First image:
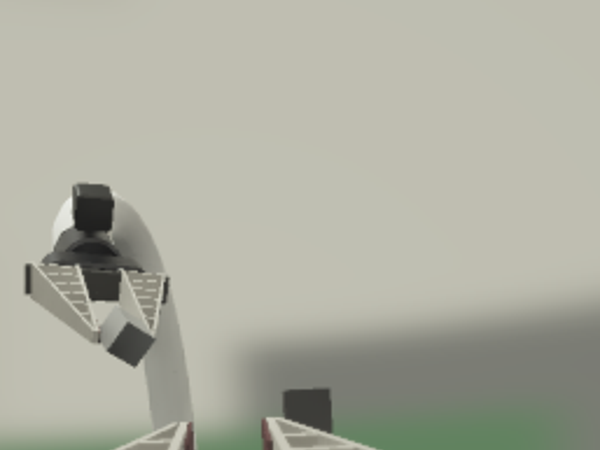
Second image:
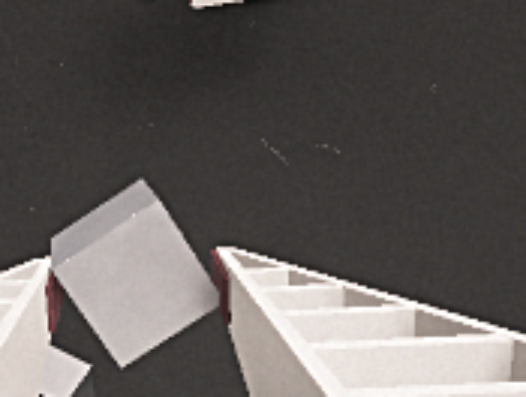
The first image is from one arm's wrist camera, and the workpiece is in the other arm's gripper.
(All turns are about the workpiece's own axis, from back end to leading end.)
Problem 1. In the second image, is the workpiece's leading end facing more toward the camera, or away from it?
away
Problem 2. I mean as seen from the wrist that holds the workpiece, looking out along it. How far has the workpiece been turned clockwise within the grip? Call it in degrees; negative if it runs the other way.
-30
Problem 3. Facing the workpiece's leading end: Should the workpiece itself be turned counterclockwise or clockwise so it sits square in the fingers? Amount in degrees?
counterclockwise, 30°
